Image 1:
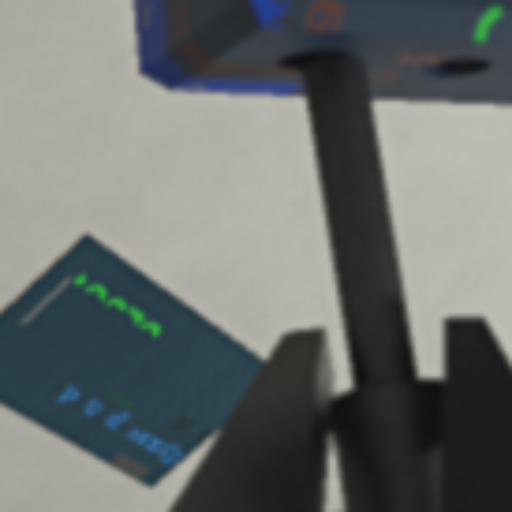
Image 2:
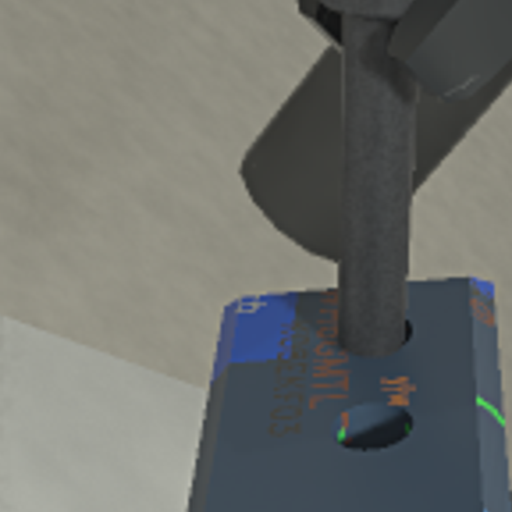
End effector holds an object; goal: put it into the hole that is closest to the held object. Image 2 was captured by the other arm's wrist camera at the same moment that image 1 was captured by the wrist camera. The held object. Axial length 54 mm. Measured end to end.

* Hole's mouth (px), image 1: [315, 60]
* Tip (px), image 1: [333, 68]
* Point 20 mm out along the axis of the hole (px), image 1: [333, 265]
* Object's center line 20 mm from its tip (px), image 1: [366, 265]
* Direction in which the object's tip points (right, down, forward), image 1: [-0.17, -0.98, 0.14]
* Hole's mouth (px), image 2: [374, 333]
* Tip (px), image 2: [371, 339]
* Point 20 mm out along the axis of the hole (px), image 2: [349, 135]
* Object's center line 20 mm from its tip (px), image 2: [377, 139]
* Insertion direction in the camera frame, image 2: [0.10, 0.75, 0.66]
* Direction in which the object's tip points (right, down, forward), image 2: [-0.04, 0.74, 0.67]
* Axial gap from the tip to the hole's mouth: 0.6 mm
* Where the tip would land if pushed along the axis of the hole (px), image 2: [371, 345]
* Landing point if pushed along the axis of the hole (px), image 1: [333, 62]
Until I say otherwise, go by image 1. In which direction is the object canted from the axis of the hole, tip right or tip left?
Left
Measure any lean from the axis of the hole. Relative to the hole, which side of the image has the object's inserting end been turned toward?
Left
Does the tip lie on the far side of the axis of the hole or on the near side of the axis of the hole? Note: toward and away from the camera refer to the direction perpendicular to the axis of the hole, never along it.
Far side
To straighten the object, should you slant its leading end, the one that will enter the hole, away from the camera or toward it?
toward
